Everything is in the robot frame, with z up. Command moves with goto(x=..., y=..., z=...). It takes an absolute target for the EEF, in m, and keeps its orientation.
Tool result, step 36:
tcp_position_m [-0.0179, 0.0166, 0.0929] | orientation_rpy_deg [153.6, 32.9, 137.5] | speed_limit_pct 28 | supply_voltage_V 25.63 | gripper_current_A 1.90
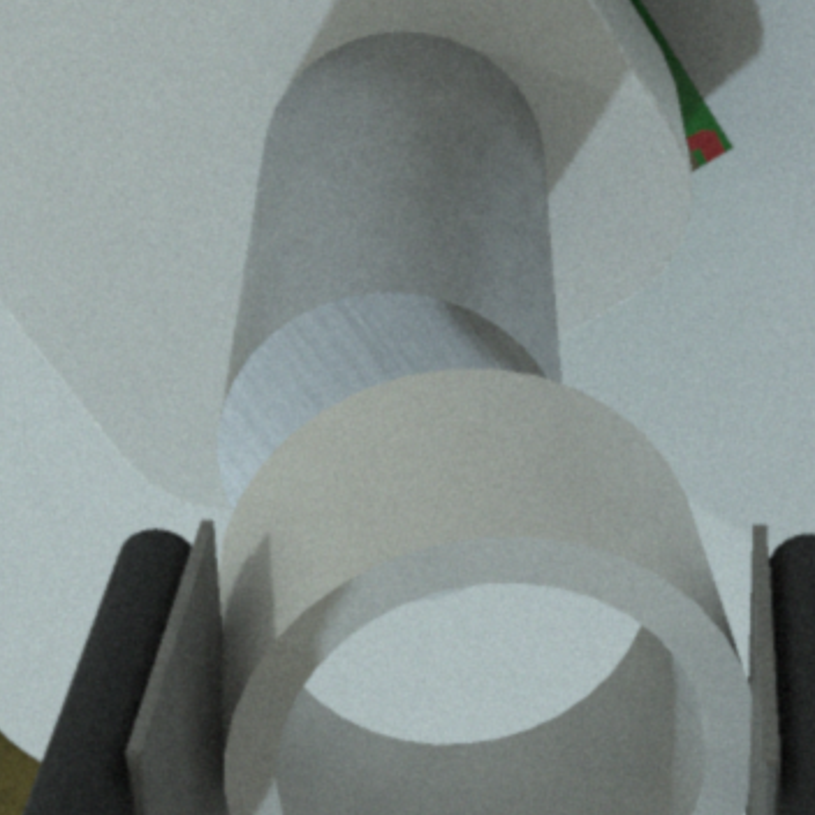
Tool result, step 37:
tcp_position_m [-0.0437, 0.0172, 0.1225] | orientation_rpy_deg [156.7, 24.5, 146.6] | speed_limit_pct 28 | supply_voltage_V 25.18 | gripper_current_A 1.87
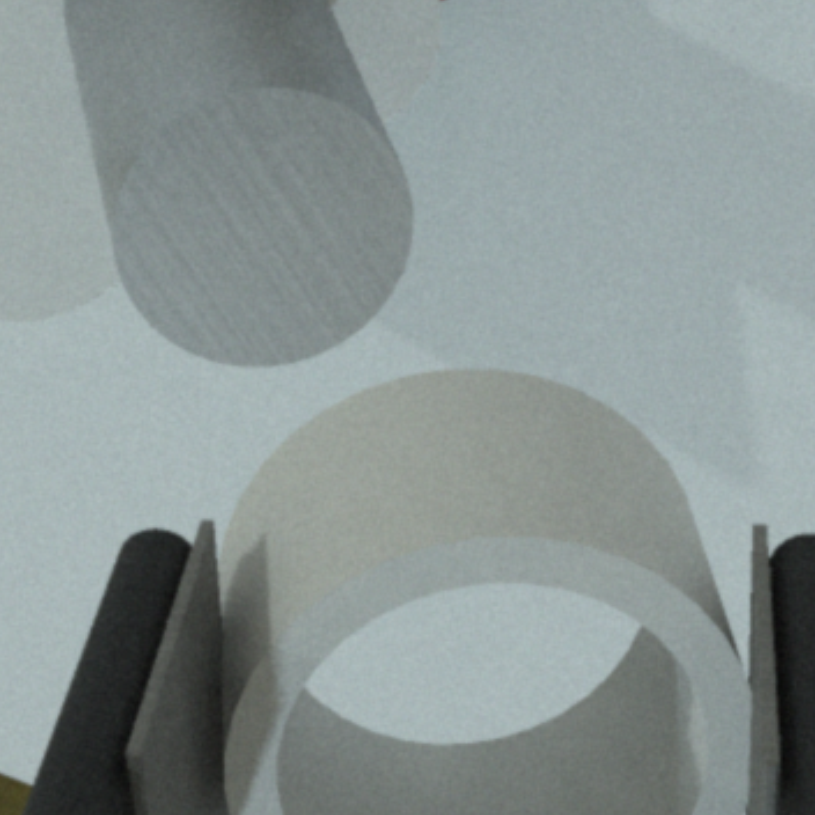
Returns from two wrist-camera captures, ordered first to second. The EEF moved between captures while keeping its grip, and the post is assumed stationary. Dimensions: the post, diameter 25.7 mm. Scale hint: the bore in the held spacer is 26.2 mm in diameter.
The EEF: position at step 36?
[-0.0179, 0.0166, 0.0929]
